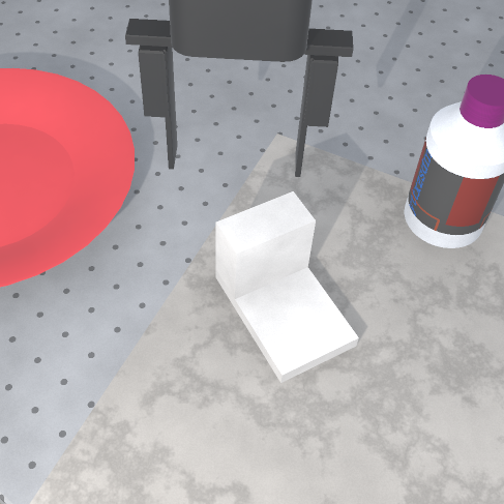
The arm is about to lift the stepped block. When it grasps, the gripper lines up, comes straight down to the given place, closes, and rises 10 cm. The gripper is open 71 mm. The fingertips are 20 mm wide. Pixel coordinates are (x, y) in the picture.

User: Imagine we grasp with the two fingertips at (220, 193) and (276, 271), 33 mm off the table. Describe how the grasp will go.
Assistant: It's held firmly, and lifts cleanly.
